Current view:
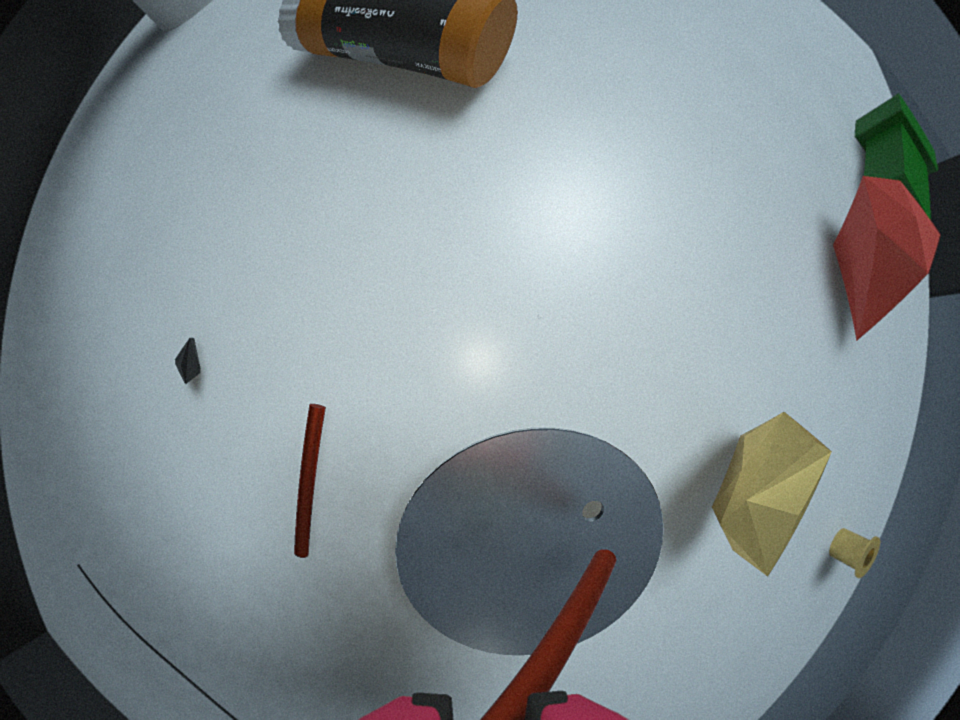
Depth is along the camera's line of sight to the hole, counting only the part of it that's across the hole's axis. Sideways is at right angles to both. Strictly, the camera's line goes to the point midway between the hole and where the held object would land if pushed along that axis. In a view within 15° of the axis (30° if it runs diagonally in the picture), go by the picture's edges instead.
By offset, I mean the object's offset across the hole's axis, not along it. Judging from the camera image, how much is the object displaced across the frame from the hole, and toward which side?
5.3 mm toward the left

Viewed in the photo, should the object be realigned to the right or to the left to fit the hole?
Right

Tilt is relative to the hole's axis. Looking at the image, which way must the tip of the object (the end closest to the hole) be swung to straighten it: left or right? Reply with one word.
left

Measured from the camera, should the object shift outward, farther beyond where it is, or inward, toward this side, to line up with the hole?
Inward

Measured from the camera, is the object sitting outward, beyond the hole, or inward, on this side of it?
Outward
